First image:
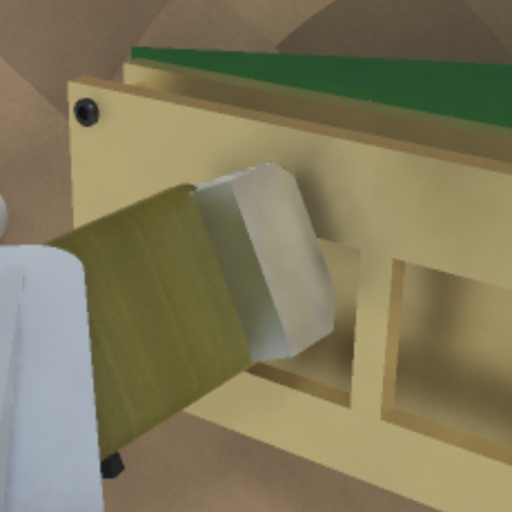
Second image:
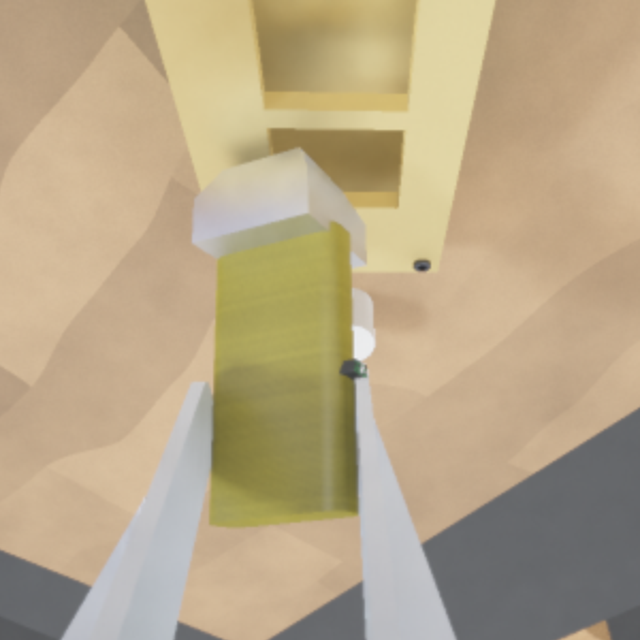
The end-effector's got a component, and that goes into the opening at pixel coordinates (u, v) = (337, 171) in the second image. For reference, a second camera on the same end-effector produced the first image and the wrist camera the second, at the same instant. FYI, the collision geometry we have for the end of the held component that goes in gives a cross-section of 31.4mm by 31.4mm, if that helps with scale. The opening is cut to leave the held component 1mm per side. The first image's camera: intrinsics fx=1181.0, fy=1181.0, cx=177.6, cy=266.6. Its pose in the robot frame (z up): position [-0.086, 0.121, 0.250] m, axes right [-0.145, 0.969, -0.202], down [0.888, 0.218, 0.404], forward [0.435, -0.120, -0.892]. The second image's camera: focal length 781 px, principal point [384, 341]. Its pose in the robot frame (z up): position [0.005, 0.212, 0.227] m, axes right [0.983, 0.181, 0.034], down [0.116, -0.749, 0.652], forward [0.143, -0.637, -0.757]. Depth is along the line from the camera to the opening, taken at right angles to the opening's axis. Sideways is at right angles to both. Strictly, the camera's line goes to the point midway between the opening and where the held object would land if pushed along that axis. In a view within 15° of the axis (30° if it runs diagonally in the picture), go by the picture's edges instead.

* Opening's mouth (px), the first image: [279, 308]
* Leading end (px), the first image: [271, 244]
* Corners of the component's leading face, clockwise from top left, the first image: [210, 200], [294, 176], [335, 290], [249, 306]
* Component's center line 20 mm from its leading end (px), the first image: [202, 281]
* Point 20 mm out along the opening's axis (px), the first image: [220, 347]
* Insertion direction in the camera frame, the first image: [0.60, -0.33, 0.73]
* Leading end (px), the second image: [283, 180]
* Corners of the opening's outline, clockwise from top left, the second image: [266, 128], [406, 130], [398, 208], [277, 207]
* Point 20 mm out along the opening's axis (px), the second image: [336, 237]
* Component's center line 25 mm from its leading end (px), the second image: [283, 268]
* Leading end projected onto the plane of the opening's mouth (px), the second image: [283, 173]
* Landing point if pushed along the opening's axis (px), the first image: [277, 240]
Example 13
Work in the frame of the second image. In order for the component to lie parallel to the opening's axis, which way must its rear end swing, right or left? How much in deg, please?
2 degrees left
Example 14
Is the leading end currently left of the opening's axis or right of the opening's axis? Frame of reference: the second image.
Left
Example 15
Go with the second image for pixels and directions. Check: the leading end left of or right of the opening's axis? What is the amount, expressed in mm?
13.9 mm left
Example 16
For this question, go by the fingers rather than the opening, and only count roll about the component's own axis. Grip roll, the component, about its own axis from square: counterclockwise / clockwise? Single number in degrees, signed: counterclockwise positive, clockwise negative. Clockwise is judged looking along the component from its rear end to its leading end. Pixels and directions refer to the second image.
26
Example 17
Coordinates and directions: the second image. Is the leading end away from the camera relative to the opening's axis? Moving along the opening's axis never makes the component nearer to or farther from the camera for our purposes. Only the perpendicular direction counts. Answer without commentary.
Yes
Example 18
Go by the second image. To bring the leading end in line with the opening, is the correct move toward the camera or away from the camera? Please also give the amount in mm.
1.7 mm toward
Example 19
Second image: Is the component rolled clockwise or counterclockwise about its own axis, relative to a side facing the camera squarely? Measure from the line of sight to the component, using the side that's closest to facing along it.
Counterclockwise
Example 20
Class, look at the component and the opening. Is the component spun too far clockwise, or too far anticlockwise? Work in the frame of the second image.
anticlockwise
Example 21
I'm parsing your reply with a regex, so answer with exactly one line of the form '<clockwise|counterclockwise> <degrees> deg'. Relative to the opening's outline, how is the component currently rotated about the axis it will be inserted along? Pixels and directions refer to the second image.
counterclockwise 26 deg
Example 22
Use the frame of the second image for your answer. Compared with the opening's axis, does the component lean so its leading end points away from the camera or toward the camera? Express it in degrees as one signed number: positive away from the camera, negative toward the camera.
-5
